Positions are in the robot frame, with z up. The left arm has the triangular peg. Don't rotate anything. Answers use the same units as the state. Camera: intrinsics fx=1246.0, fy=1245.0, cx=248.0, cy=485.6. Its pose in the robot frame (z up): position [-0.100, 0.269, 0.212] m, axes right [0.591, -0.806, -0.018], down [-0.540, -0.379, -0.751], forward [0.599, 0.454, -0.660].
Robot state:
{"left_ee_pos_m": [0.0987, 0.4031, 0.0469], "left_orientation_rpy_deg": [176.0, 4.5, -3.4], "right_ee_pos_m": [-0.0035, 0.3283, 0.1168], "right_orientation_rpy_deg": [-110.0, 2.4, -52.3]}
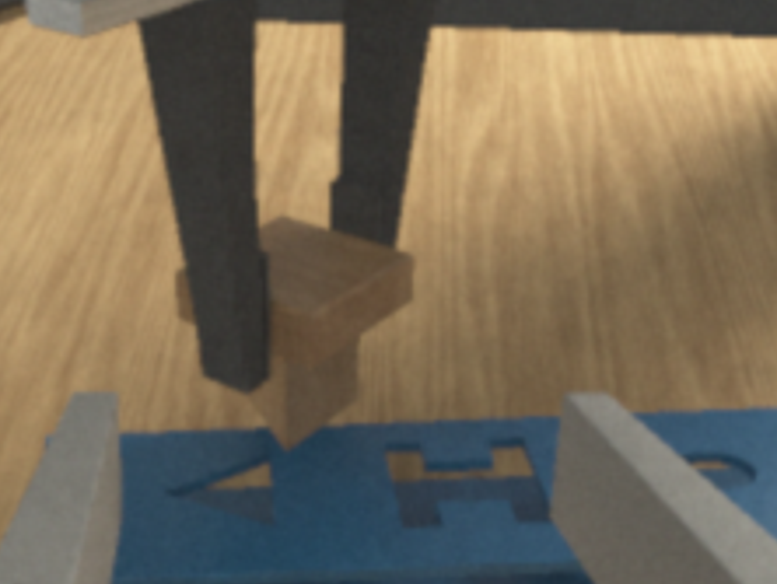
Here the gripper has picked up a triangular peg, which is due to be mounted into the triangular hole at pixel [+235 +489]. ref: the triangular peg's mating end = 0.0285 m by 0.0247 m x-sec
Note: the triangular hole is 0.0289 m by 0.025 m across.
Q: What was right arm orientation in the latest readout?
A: [-110.0, 2.4, -52.3]

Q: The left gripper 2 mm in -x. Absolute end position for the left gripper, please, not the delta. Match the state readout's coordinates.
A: [0.0967, 0.4031, 0.0469]
